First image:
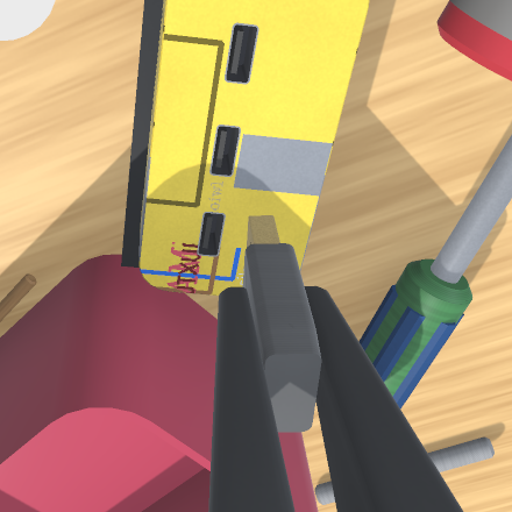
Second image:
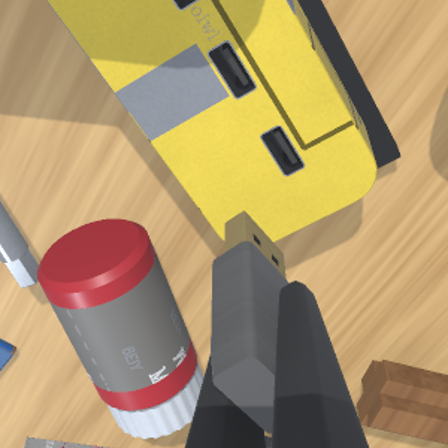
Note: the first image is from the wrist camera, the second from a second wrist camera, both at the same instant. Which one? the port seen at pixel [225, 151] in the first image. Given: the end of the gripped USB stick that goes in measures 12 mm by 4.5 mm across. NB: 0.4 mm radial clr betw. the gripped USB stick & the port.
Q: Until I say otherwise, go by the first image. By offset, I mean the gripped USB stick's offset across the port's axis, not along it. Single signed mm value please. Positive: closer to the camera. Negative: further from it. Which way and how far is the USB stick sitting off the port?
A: 7.6

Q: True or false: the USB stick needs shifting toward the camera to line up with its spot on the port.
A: False

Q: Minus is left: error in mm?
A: 3.5 mm

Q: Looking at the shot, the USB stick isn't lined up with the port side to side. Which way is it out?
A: Right

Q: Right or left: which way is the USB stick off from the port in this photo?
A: It's off to the right.

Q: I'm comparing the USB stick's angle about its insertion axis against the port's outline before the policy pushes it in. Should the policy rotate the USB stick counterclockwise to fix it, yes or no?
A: No.

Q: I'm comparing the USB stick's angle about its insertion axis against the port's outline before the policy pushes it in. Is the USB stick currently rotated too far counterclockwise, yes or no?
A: Yes.

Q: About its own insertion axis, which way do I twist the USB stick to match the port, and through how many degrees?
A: Clockwise, through 7 degrees.
